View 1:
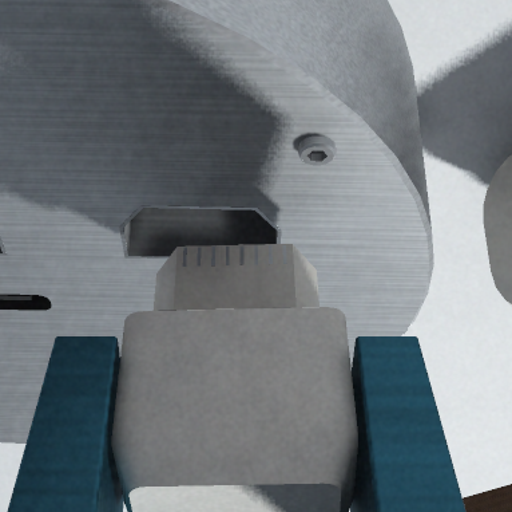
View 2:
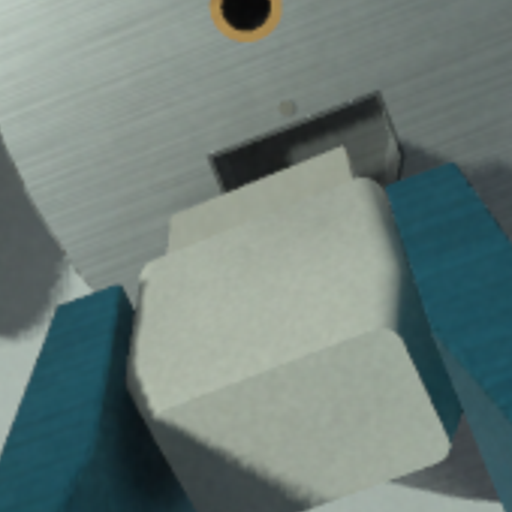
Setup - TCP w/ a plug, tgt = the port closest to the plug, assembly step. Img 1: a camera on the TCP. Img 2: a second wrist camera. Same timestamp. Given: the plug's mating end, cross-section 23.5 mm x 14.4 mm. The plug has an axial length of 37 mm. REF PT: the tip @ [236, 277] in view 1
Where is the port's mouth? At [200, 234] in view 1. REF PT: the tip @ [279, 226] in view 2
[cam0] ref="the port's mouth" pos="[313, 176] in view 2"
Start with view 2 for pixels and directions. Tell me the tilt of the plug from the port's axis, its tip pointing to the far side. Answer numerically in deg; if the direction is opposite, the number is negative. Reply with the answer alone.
-12
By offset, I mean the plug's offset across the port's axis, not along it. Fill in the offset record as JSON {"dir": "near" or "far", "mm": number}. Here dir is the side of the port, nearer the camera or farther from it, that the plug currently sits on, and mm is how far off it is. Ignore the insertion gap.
{"dir": "far", "mm": 4.0}
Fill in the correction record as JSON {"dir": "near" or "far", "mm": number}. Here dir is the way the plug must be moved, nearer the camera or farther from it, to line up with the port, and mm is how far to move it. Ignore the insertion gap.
{"dir": "near", "mm": 4.0}
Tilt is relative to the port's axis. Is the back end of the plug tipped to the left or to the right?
right
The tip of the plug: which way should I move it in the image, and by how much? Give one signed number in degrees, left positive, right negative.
-3°
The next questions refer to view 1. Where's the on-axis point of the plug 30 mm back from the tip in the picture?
[236, 464]
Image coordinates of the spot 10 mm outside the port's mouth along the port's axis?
[197, 292]
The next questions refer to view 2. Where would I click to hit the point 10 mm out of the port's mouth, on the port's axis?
[316, 198]
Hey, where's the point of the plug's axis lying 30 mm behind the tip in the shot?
[295, 385]
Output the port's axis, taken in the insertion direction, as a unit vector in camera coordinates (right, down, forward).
[0.05, -0.10, 0.99]
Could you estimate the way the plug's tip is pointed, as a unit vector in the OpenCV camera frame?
[-0.01, -0.30, 0.95]
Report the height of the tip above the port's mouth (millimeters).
8.5 mm
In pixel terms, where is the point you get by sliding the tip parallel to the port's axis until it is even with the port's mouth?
[279, 206]
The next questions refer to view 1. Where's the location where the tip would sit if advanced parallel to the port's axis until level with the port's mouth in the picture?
[238, 227]
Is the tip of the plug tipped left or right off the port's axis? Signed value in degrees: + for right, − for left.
-1
